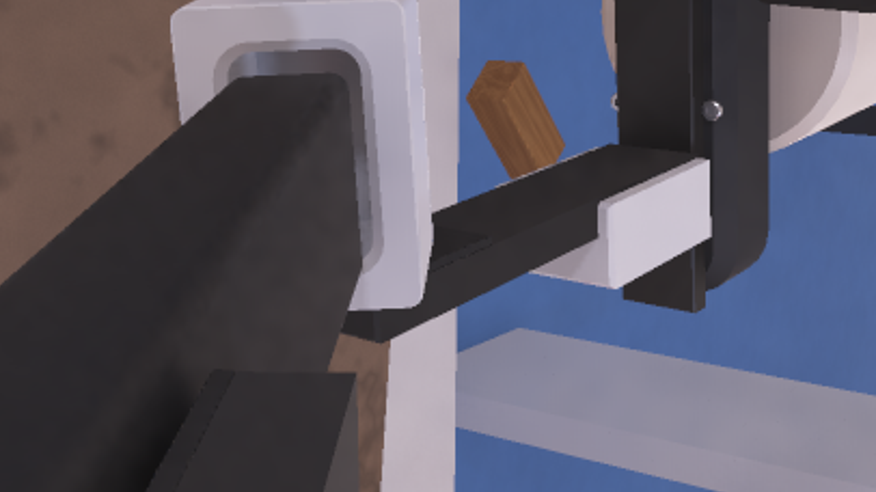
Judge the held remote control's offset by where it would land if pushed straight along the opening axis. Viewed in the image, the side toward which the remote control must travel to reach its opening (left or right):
Left
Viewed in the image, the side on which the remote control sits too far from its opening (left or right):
Right
